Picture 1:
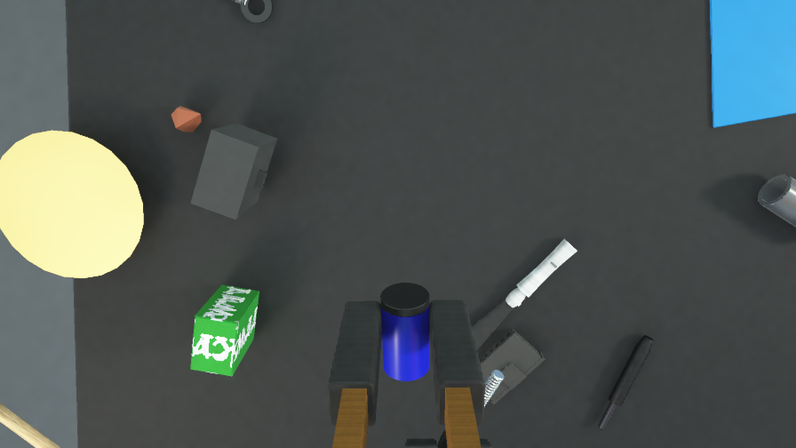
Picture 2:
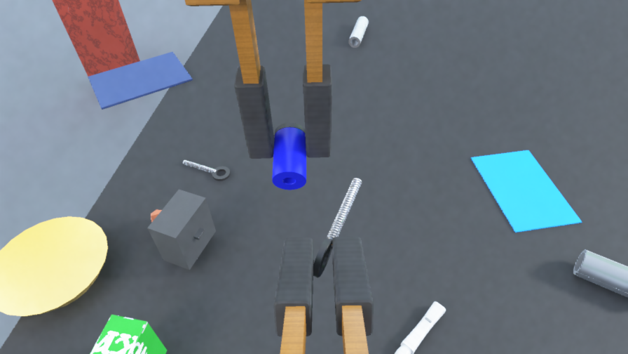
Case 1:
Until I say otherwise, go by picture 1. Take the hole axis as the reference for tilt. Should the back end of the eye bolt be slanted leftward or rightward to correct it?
It should be slanted rightward.

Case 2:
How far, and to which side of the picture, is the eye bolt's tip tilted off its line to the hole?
24° to the right

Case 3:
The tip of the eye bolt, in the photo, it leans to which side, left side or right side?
right

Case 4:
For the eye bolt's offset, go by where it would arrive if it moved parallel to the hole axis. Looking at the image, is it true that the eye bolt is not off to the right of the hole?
No
